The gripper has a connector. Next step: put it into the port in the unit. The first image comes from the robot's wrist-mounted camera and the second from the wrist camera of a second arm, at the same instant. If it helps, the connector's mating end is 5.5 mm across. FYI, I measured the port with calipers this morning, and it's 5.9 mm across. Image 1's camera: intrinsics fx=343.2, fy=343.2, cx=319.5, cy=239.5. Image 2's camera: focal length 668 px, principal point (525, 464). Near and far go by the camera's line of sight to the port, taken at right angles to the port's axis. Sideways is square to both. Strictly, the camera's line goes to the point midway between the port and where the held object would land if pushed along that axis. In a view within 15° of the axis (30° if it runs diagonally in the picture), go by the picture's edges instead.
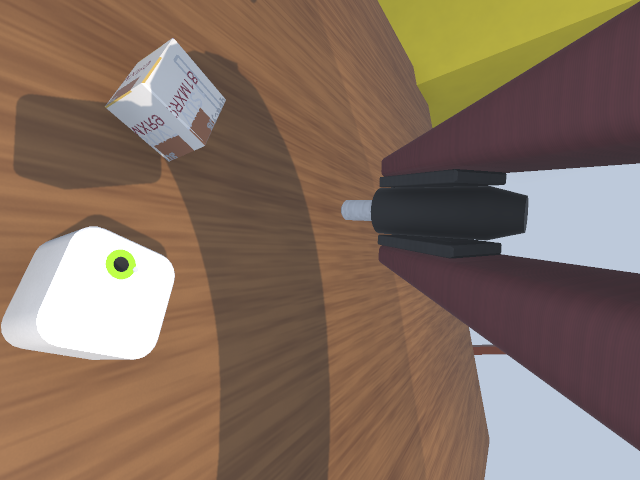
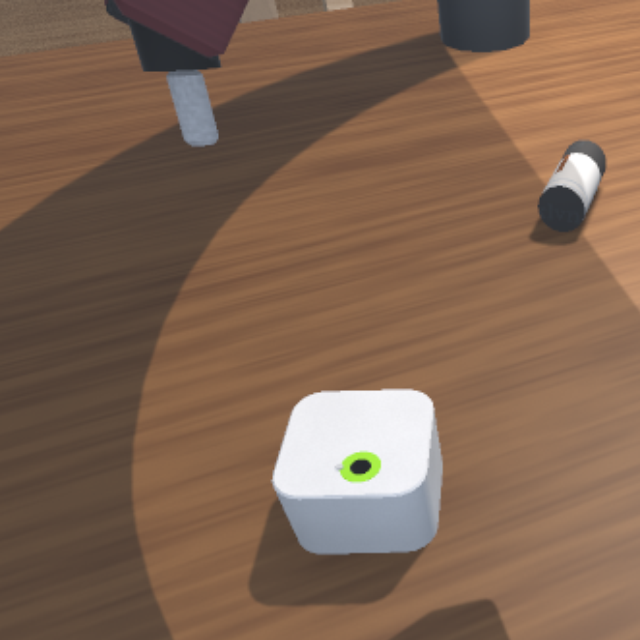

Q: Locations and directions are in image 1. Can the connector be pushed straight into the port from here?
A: No. Swing the connector's back end 13° toward the top of the picture and 8° away from the viewer, pivoting on its leading end. Move the connector 9.8 mm toward the viewer. Then push it straight in.
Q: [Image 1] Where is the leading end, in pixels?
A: (344, 209)
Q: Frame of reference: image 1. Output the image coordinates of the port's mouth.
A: (121, 264)
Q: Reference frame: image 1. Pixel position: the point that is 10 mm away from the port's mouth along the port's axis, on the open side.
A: (137, 260)
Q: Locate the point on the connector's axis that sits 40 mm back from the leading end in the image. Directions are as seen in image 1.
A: (507, 213)
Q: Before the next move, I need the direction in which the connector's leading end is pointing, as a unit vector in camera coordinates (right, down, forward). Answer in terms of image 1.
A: [-0.82, -0.07, 0.57]
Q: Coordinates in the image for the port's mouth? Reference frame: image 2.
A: (360, 466)
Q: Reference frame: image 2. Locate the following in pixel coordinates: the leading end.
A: (203, 144)
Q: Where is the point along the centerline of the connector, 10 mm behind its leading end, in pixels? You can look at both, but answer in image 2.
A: (184, 76)
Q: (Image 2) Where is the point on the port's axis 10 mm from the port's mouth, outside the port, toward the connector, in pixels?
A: (353, 442)
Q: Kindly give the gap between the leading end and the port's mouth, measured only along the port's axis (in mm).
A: 90.4 mm
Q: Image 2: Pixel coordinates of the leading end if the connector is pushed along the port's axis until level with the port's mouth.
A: (328, 483)
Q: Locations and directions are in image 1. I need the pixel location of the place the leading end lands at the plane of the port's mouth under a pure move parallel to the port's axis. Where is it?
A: (144, 258)
